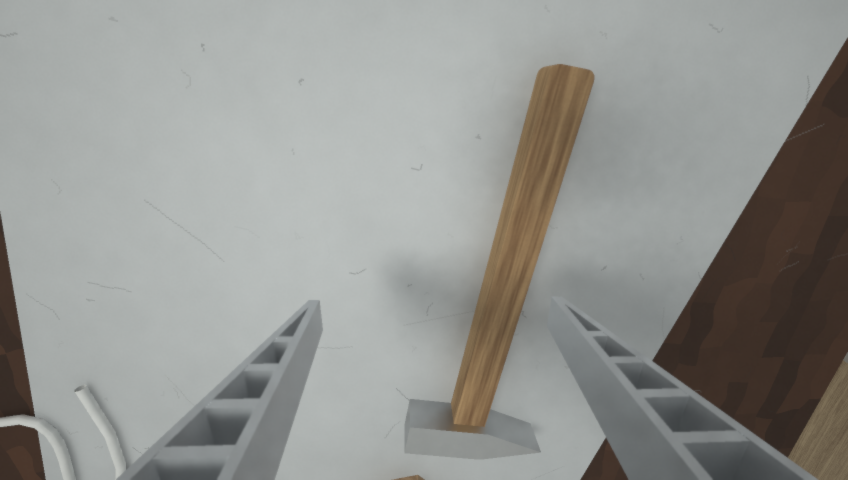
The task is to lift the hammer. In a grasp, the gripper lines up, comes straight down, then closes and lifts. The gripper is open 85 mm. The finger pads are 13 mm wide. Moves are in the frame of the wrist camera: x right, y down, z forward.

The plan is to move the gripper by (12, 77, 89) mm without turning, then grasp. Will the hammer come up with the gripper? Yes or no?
Yes

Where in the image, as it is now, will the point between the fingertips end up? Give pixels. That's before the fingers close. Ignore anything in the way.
(451, 408)

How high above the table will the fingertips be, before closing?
8 mm

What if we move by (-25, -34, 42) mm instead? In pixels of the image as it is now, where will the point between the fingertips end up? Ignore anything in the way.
(383, 226)

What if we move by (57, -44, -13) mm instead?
(606, 191)
